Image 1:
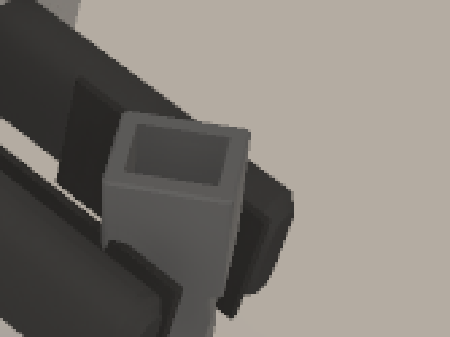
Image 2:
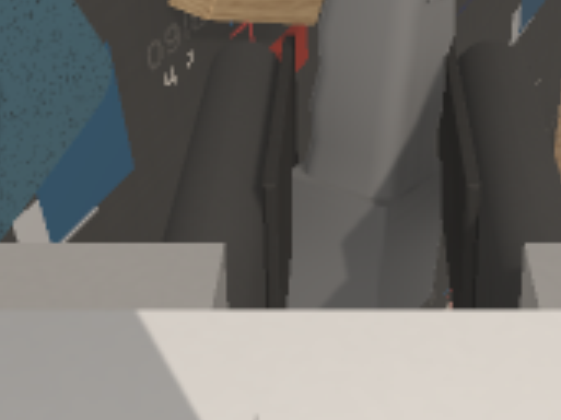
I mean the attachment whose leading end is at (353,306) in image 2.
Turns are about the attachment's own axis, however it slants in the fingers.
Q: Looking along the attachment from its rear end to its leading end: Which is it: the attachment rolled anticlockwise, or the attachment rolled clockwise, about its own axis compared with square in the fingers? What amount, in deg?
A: 29° clockwise
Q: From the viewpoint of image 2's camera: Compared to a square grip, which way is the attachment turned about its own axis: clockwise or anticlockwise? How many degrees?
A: 29° clockwise
